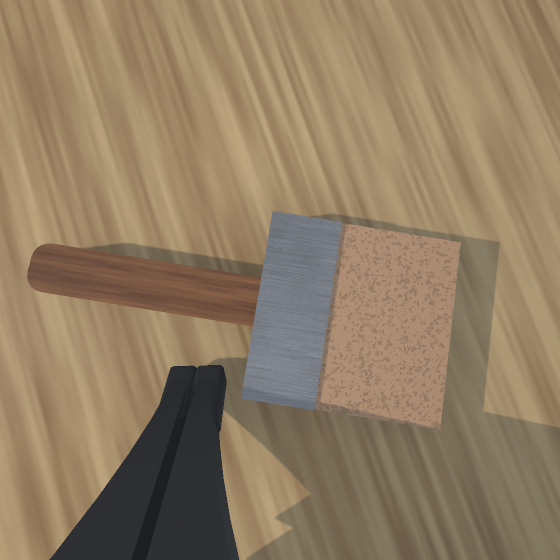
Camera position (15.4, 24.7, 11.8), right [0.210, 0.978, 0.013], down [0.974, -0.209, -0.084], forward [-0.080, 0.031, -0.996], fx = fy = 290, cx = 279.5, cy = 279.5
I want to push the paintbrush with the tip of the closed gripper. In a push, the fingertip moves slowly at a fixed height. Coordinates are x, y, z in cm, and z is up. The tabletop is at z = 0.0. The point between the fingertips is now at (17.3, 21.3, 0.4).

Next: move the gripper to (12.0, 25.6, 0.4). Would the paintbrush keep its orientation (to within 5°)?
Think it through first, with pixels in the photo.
The push goes from (199, 374) to (280, 216).
In the photo, it goes mostly up.
The center of mass is at (288, 307).
The push's line passes left of the center of mass.
Pushing up, left of the center of mass, turns it clockwise.
Answer: No
